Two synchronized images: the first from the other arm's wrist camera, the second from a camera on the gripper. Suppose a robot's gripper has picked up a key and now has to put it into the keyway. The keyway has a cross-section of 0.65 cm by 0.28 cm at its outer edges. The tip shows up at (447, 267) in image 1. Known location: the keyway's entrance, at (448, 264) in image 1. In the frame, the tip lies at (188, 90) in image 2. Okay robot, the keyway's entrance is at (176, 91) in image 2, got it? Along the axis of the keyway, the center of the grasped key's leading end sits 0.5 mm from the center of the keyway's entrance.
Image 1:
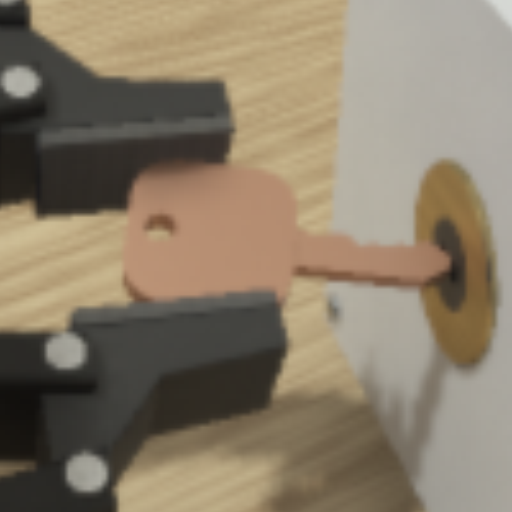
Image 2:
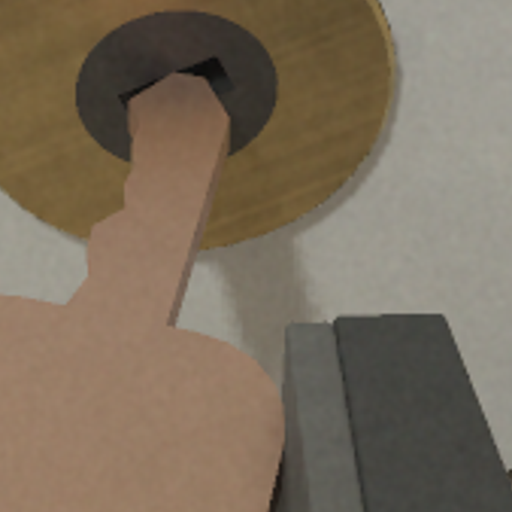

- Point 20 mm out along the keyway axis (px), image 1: (296, 282)
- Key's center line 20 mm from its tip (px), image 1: (289, 249)
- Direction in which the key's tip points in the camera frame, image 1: [0.99, 0.12, -0.01]
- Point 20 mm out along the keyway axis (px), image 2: (204, 338)
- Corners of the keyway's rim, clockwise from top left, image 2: (117, 95), (216, 55), (235, 88), (137, 127)
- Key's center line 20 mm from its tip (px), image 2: (104, 344)
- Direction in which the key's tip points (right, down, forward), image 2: [0.28, -0.54, 0.79]
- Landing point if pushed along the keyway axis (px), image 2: (188, 85)
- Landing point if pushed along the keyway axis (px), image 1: (451, 266)
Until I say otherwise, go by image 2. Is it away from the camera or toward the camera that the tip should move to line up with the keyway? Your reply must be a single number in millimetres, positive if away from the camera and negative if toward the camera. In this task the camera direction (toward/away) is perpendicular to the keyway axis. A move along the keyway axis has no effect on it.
0.4
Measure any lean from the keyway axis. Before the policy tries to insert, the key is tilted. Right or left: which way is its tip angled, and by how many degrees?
Right, 17 degrees
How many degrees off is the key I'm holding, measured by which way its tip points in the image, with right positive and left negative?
17°
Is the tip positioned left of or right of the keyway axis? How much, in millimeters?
Right, 0.7 mm
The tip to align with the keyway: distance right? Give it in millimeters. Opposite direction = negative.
-0.7
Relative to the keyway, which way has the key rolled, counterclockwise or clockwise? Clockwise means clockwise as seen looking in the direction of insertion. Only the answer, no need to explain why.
Clockwise
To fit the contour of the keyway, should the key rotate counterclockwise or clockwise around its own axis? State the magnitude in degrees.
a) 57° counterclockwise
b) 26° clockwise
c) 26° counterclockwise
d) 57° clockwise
c
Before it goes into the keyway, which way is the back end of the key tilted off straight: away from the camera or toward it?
The back end is tilted 2° away from the camera.
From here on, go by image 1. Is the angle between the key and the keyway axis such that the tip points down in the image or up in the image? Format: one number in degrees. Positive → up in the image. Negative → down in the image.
-13
